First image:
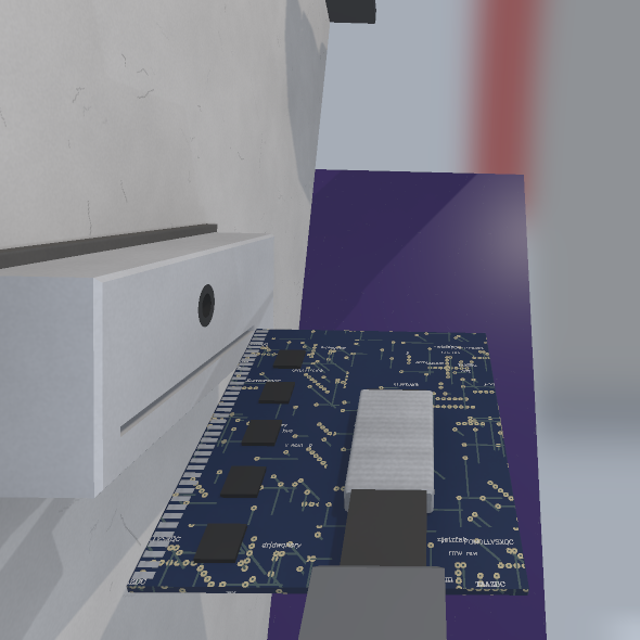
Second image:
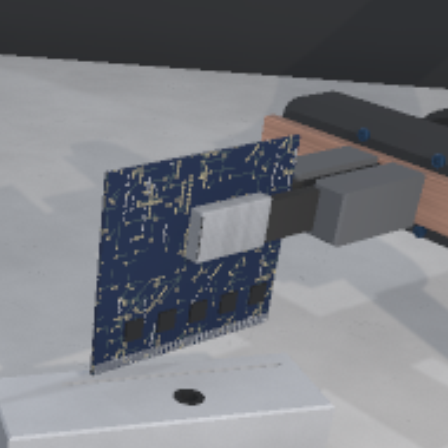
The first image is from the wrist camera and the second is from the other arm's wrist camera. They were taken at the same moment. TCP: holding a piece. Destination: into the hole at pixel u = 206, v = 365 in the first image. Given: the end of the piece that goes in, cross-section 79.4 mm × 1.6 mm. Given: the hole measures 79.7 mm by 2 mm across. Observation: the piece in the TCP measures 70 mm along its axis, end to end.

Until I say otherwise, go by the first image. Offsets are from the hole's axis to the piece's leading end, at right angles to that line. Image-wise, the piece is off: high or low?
Low
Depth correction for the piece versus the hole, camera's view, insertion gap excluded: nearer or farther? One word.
farther
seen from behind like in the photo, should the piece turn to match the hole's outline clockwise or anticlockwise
clockwise
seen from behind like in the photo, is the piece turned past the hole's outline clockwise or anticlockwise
anticlockwise
